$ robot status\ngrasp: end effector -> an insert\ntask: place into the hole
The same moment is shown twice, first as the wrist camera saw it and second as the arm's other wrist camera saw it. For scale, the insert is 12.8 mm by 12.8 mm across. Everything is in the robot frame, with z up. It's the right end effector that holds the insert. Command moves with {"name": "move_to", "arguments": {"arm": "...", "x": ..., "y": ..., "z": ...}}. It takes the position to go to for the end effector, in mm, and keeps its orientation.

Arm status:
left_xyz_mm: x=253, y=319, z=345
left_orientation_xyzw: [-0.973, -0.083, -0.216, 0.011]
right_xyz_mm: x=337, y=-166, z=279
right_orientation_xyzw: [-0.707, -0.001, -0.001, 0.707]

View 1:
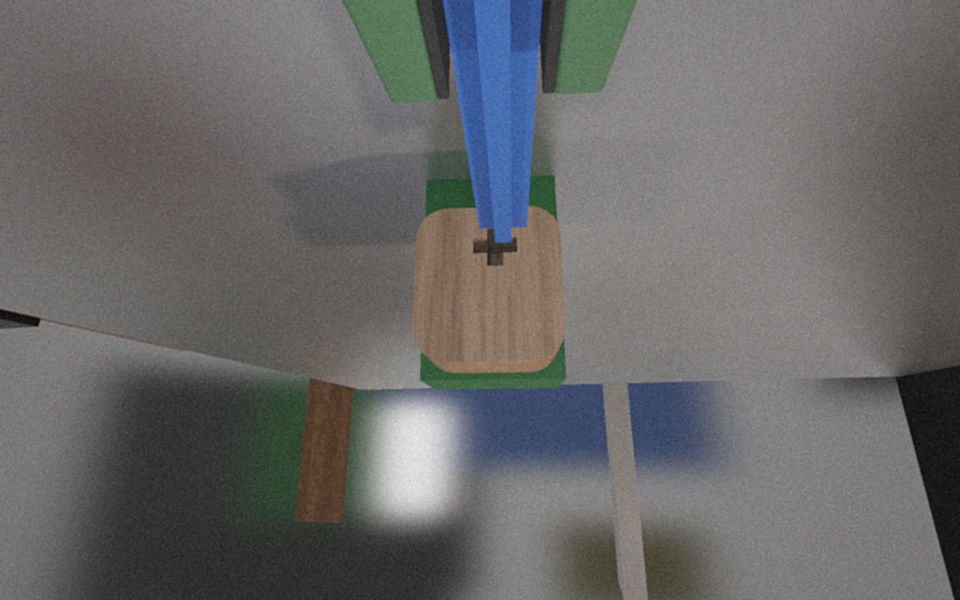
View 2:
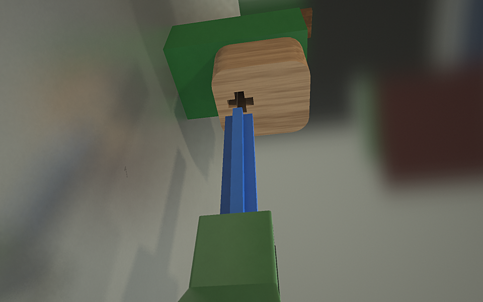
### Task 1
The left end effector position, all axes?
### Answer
x=253, y=319, z=345
